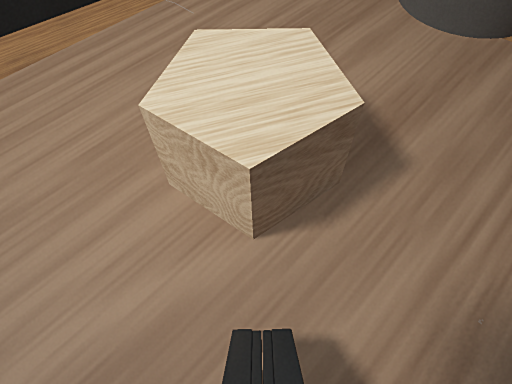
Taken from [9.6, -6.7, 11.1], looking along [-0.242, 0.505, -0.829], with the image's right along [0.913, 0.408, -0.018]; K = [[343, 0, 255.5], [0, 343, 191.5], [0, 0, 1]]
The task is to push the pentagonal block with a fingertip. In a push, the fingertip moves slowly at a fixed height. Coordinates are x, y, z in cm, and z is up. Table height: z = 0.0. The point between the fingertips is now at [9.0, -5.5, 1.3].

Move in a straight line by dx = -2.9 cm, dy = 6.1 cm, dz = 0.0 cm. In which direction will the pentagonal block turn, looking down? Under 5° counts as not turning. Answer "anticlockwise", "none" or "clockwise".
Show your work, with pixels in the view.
The push goes from [262, 359] to [255, 158].
In the view, it goes mostly up.
The center of mass is at [252, 126]. Projected to the push's height, it's at [253, 141].
The push's line passes through the center of mass.
Pushing up, through the center of mass, slides it with almost no turn.
Answer: none
